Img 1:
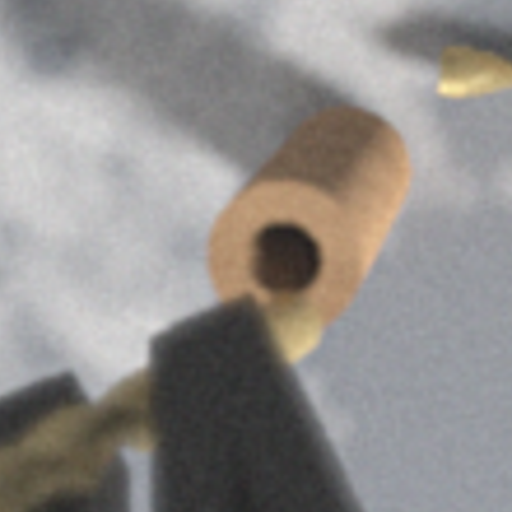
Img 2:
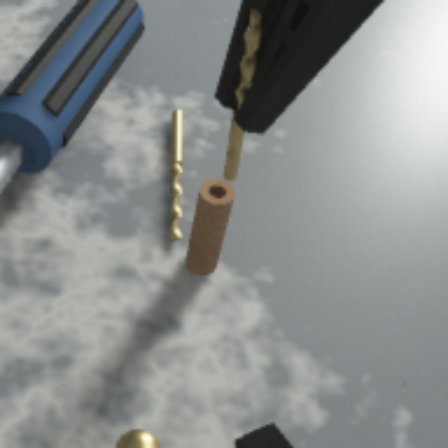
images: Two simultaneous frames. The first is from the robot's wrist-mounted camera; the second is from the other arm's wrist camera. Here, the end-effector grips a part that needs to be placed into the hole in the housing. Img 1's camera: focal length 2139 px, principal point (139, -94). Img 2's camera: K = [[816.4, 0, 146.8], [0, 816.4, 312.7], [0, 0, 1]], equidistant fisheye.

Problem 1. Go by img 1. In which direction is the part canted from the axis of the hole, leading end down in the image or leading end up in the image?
Down
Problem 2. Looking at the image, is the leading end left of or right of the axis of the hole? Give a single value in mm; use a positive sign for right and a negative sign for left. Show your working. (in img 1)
Leading end at (292, 323), hole at (283, 258)
Gap along the axis ≈ 4.1 mm
Pushed straight in, it lands at (303, 303)
Its miss has a component of 20.2 px right
Scale that way ≈ 19.47 px/mm
Offset = 20.2 / 19.47 = 1.0 mm
Answer: 1.0
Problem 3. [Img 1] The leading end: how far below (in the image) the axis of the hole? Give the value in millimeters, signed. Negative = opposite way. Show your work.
Leading end at (292, 323), hole at (283, 258)
Gap along the axis ≈ 4.1 mm
Pushed straight in, it lands at (303, 303)
Its miss has a component of 44.0 px down in the image
Scale that way ≈ 19.38 px/mm
Offset = 44.0 / 19.38 = 2.3 mm
Answer: 2.3
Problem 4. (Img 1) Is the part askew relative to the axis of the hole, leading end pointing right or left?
Right
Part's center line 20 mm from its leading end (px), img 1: (156, 405)
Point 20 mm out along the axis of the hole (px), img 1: (211, 362)
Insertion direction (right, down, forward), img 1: [0.22, -0.06, 0.97]
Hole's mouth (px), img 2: (217, 191)
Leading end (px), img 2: (230, 176)
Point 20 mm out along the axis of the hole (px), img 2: (232, 126)
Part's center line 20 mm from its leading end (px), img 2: (239, 117)
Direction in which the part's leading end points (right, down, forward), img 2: [-0.01, 0.46, 0.89]
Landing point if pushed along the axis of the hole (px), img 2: (227, 189)
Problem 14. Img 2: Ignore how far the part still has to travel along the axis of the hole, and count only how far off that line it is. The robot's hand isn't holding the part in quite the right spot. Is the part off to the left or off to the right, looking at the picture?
It's off to the right.
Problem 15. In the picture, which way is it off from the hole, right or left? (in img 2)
right
